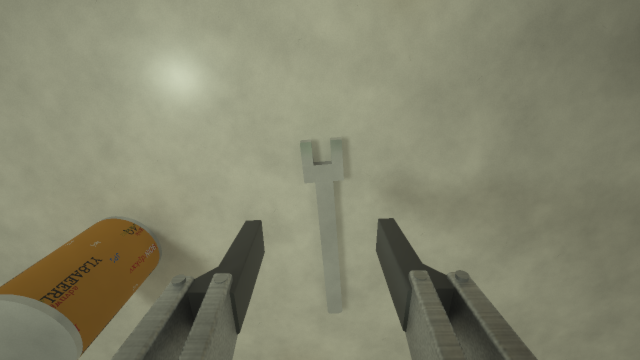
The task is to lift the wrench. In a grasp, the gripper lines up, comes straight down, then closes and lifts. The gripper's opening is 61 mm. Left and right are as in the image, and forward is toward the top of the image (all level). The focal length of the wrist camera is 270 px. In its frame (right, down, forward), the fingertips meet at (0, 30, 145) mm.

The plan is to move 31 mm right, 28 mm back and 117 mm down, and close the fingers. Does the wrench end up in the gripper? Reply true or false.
false

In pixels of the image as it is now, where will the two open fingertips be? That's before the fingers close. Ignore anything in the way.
(319, 194) and (381, 193)

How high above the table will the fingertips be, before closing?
3 mm
